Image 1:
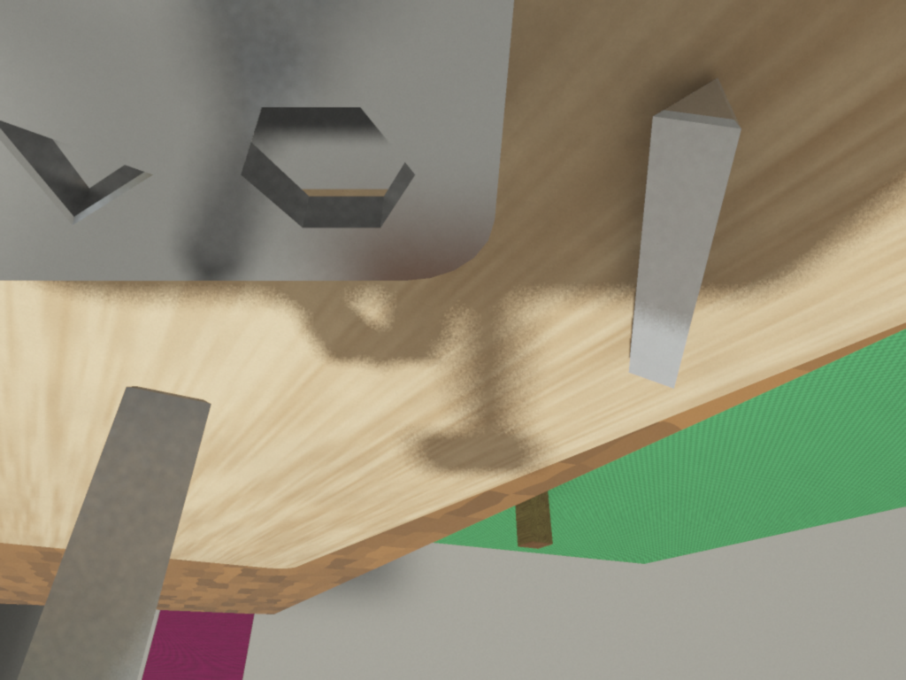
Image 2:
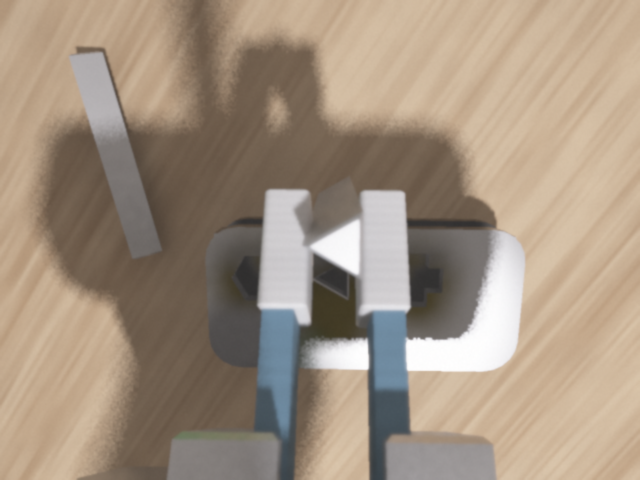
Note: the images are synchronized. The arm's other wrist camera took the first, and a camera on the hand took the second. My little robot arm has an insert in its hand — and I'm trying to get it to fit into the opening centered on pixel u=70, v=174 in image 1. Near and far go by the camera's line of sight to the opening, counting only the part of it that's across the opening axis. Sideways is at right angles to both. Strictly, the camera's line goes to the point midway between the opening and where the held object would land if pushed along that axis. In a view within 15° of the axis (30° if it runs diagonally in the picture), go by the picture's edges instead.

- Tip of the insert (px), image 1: [169, 399]
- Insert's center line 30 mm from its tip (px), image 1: [97, 624]
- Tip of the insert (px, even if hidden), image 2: [338, 193]
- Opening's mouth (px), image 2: [336, 279]
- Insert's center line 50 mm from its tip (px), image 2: [340, 217]
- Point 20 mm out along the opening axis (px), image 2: [336, 297]
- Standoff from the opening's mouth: 12.0 mm
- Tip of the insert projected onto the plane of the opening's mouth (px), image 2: [338, 189]
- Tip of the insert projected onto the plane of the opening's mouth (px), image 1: [190, 333]
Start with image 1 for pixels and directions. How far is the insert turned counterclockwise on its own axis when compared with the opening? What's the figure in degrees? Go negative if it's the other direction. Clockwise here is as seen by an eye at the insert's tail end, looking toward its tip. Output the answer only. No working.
0
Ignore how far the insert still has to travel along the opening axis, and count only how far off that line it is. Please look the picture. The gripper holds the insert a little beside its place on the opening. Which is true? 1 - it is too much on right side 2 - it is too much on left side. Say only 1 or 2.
1
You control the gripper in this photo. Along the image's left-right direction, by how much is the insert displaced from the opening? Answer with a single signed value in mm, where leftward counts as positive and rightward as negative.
-19.6 mm
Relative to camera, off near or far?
Far
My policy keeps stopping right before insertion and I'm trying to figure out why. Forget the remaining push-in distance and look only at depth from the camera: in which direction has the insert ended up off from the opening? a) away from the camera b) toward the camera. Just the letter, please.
a
